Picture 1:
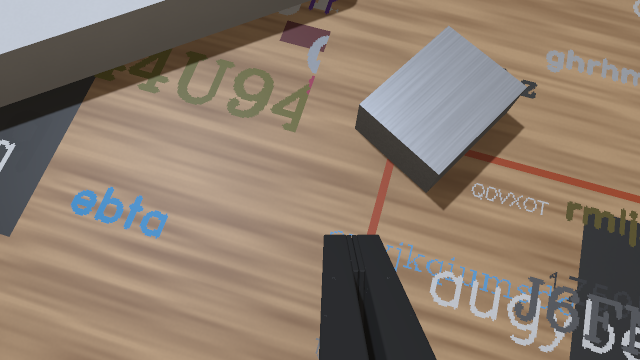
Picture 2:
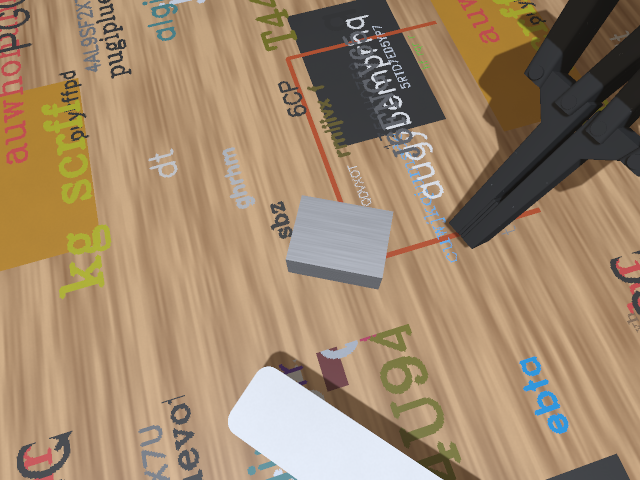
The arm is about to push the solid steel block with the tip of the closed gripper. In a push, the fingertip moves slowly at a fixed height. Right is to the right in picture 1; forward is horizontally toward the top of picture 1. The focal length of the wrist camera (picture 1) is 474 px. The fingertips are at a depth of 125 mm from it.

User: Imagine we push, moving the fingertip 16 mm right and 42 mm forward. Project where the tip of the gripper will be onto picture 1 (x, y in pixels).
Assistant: [401, 120]

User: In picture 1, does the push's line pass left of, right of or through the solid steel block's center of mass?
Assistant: Left of it

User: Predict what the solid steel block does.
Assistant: It slides, and turns clockwise by about 15° (seen from above).

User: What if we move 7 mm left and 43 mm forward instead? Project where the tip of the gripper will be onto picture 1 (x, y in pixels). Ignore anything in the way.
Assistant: [324, 118]

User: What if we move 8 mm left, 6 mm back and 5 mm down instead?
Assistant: [321, 291]

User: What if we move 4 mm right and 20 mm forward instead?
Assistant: [365, 192]
